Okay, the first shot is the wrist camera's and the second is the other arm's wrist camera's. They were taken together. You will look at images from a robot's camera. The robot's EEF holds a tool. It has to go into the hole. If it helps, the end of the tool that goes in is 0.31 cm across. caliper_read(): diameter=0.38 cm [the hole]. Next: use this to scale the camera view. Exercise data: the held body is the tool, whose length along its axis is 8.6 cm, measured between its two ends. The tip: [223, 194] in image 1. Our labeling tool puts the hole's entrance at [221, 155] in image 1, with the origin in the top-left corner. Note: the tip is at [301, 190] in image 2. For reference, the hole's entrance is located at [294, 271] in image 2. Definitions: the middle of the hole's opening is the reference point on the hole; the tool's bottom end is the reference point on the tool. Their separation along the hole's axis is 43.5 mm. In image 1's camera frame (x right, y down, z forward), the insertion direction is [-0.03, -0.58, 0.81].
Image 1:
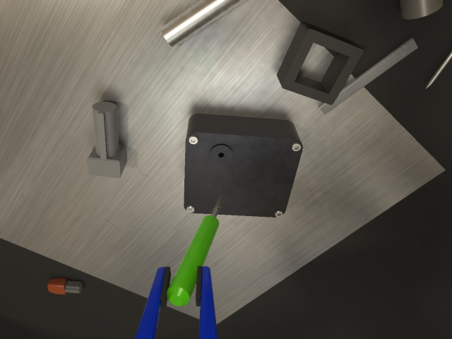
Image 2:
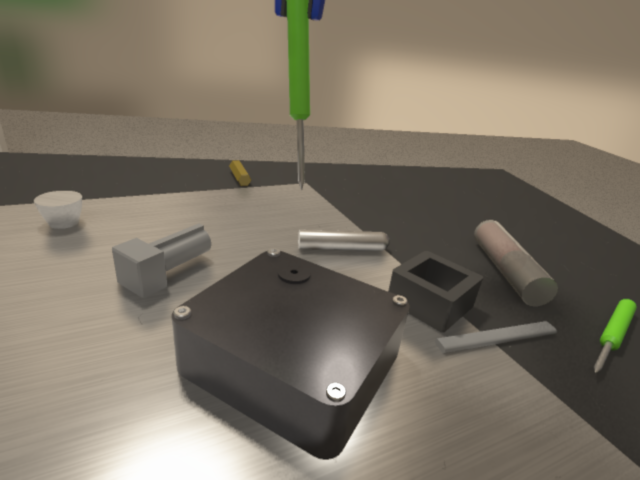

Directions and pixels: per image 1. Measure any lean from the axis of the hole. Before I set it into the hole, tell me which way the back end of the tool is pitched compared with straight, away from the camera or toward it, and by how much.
Toward the camera by 14°
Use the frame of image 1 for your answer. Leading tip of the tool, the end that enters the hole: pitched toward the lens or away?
Away
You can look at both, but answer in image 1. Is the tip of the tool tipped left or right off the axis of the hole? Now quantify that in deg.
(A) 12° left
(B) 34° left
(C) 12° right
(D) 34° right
C
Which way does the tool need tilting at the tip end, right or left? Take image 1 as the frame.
Left
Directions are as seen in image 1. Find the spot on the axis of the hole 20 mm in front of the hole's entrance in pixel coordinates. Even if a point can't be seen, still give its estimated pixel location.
[221, 171]
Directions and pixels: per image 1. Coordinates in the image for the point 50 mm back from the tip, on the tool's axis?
[201, 242]
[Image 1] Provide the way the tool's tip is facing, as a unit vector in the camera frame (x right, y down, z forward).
[0.19, -0.37, 0.91]
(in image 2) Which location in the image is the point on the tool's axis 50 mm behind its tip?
[299, 72]
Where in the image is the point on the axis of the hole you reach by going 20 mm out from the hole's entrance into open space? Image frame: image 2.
[297, 236]
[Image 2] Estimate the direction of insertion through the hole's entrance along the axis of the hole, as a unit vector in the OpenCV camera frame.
[-0.09, 0.88, 0.46]
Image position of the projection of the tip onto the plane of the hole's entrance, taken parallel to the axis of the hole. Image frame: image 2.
[295, 271]
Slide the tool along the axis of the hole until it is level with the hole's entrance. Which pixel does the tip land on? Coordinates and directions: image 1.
[221, 155]
